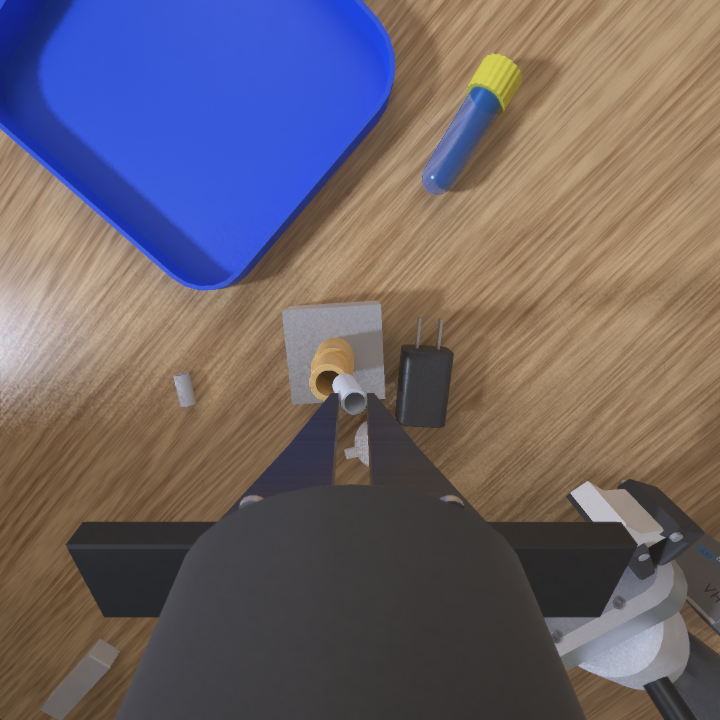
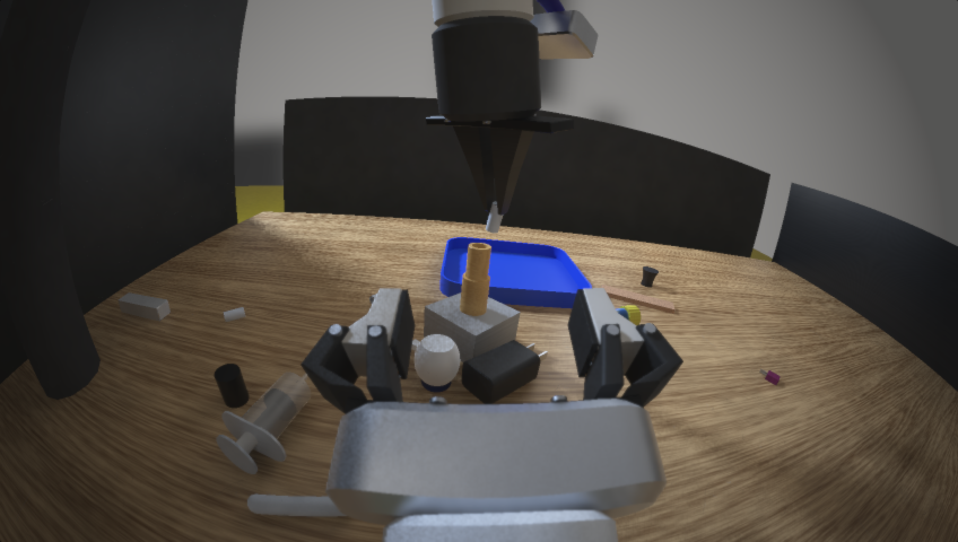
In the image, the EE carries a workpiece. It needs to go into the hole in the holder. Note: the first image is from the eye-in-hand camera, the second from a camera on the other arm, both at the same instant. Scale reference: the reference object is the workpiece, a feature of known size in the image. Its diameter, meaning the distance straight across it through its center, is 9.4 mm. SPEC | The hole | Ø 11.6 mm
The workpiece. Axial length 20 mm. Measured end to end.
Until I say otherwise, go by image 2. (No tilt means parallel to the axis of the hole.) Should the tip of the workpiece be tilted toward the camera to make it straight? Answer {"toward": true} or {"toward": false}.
{"toward": true}
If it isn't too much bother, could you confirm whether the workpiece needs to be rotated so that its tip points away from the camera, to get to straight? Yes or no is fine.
No
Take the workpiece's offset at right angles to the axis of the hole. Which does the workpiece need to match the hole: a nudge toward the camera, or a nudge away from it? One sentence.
It needs a nudge away from the camera.
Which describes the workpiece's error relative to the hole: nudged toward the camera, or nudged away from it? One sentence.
It's nudged toward the camera.
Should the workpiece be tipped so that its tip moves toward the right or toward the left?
Its tip should move toward the right.
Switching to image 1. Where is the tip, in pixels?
(344, 385)
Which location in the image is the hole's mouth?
(329, 383)
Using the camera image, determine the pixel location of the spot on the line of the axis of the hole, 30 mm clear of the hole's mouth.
(323, 408)
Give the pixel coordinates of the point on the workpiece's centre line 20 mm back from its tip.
(354, 402)
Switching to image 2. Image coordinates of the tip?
(491, 230)
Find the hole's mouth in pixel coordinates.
(479, 245)
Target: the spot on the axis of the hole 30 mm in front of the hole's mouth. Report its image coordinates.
(484, 205)
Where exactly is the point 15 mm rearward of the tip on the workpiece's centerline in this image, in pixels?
(497, 211)
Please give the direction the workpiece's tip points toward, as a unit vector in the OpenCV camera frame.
[-0.24, 0.84, 0.48]
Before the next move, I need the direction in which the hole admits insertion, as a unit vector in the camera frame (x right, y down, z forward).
[-0.10, 0.92, 0.37]
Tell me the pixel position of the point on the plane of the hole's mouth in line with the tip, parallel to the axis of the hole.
(489, 247)
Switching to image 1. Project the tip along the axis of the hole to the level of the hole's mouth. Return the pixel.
(345, 375)
